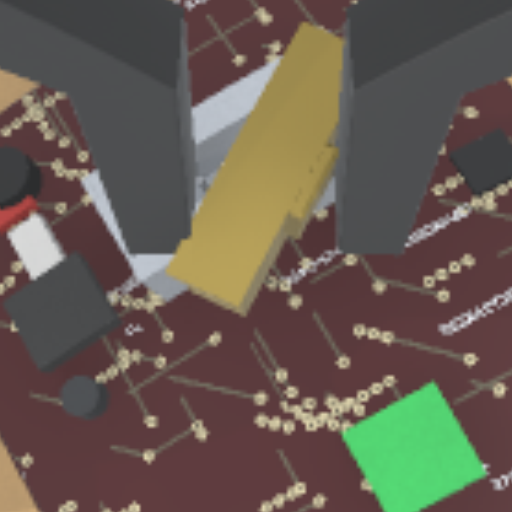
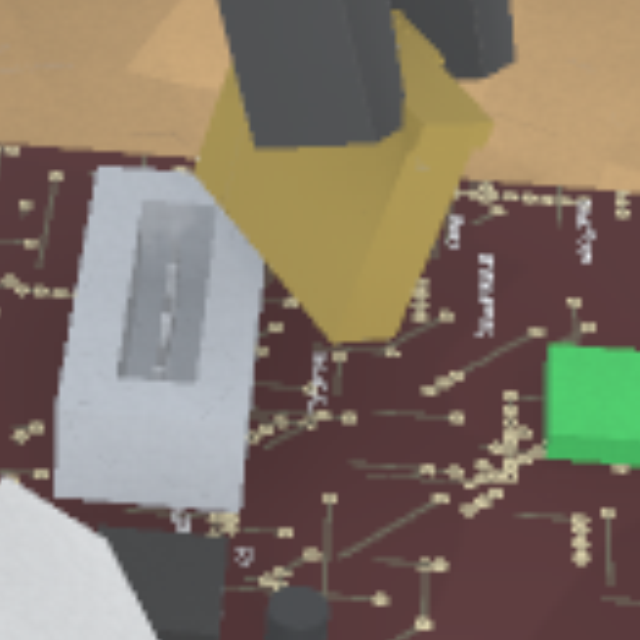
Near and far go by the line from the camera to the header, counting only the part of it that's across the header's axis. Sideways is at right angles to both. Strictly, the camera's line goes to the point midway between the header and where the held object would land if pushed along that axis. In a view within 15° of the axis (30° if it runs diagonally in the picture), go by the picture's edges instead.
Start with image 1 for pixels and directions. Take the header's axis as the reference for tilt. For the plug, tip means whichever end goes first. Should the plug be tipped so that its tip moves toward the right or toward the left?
Its tip should move toward the right.
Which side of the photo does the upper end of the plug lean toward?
The right.
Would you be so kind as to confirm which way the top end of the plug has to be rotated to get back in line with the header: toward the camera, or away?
Away
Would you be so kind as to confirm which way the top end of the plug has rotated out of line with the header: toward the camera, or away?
Toward
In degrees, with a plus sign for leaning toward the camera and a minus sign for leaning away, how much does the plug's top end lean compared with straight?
+14°
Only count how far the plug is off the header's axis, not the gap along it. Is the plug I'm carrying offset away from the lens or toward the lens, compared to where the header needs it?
It's offset toward the lens.
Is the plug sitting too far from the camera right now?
No
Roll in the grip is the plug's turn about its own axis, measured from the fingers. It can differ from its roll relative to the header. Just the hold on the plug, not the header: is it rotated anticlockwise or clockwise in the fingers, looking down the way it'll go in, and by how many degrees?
Clockwise, 27°
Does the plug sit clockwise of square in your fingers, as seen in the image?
Yes
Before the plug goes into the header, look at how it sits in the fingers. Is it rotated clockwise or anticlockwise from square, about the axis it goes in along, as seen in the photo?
It's rotated clockwise from square.
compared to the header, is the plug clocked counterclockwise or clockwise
counterclockwise
